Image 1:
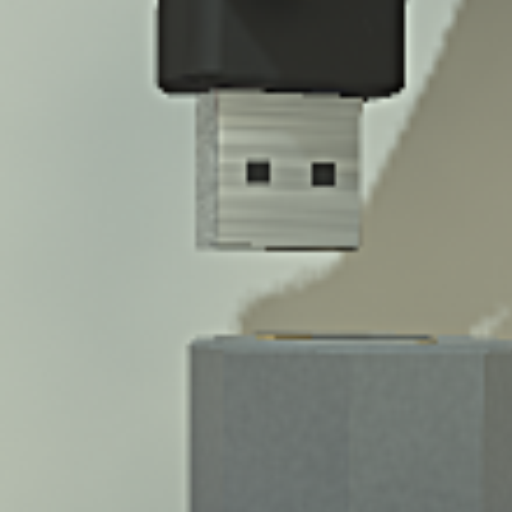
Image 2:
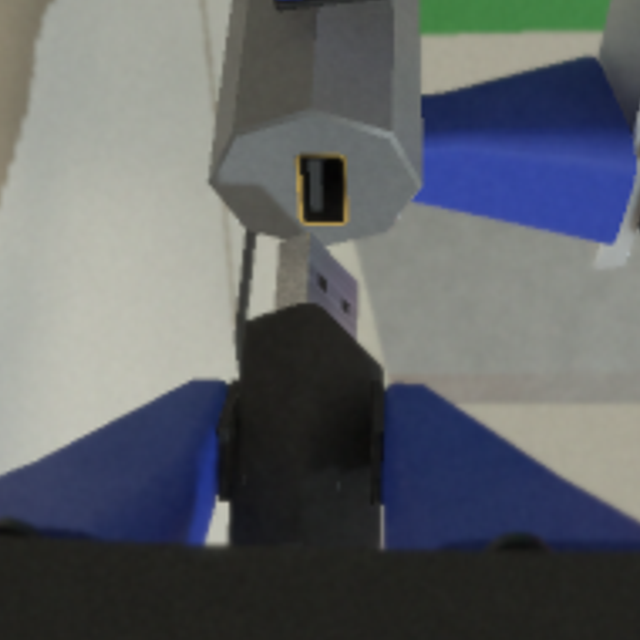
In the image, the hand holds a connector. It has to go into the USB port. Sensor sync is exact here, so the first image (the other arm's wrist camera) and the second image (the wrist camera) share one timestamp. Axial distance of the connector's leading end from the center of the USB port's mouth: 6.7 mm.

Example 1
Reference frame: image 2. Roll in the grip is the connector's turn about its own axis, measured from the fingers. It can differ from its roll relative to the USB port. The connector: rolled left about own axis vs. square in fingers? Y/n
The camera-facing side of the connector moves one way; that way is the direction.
yes
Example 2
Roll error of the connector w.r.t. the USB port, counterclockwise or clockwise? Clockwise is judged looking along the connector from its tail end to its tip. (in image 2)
counterclockwise
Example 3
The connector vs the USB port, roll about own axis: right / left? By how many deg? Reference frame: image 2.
left, 29°
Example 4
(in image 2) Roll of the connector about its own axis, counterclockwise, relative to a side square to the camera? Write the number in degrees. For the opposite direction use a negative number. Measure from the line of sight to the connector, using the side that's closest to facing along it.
32
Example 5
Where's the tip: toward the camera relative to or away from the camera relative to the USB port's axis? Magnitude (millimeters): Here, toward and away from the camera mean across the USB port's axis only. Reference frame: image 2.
away, 5.5 mm
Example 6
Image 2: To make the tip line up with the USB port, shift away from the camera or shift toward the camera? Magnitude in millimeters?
toward, 5.5 mm
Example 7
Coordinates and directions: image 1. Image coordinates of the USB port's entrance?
x=348, y=338
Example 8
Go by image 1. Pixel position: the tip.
x=277, y=249
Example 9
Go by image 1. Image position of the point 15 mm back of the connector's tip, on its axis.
x=280, y=54
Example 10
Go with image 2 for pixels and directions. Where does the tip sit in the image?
x=319, y=261
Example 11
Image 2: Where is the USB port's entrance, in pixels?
x=322, y=190
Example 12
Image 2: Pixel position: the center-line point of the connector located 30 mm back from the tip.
x=309, y=484
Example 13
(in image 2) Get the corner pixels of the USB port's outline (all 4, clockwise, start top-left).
x=299, y=156, x=342, y=156, x=343, y=222, x=303, y=222
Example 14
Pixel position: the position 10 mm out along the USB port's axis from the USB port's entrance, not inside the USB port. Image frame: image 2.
x=319, y=256
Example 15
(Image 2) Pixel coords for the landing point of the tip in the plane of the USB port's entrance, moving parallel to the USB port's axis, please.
x=321, y=218
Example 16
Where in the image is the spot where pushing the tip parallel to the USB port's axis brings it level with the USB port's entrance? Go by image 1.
x=276, y=337
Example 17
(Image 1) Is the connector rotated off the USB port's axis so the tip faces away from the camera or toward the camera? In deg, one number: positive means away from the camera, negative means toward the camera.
0
